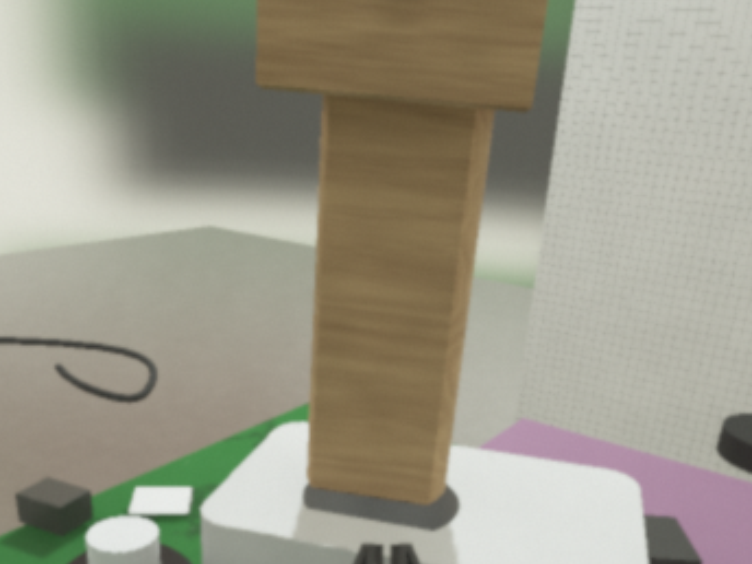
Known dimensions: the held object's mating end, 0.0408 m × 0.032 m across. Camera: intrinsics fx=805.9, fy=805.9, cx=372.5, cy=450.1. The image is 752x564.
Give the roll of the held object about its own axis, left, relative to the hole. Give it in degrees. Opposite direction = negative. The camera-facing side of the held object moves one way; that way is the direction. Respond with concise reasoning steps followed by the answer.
Across its tip, its midline runs from (312, 470) to (440, 489)
Matched to the hole, that would run from (313, 468) to (440, 492)
So it's rolled about 4° right
Answer: -4

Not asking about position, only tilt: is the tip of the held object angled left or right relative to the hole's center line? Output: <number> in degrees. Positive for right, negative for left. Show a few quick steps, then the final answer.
Tip at (376, 479)
50 mm back along its center line: (390, 313)
If it were straight, that would be at (387, 312)
The difference has a component of 2.7 px right
At about 3.77 px/mm, that's 2.7 / 3.77 = 0.7 mm
Its upper end leans asin(0.7 / 50) = 1° that way, so its tip points left
Answer: -1
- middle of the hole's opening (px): (381, 497)
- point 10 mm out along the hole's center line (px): (383, 466)
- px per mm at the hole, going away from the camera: 1.6
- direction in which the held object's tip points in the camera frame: [-0.07, 0.90, 0.44]
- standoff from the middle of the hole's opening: 3.4 mm
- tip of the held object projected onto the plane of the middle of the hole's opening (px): (375, 490)
